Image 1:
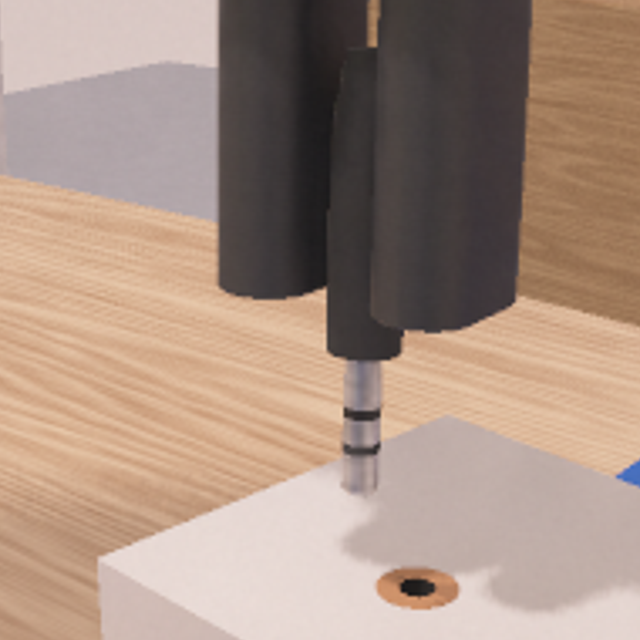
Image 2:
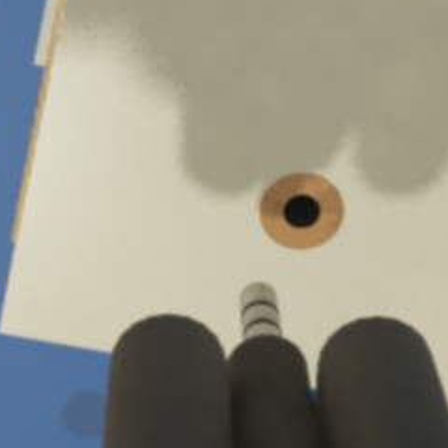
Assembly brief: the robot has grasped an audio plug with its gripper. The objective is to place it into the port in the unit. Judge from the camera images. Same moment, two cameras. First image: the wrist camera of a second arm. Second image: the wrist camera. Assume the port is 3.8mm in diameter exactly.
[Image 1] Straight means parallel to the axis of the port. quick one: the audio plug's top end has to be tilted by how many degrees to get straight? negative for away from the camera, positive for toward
+3°

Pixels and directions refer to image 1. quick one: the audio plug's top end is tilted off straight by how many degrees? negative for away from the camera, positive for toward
-3°

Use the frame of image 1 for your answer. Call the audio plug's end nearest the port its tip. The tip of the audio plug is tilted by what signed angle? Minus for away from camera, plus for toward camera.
+3°

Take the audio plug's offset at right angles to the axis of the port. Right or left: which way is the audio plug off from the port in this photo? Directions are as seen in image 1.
It's off to the left.

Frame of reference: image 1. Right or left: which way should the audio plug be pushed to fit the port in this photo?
It should be pushed to the right.
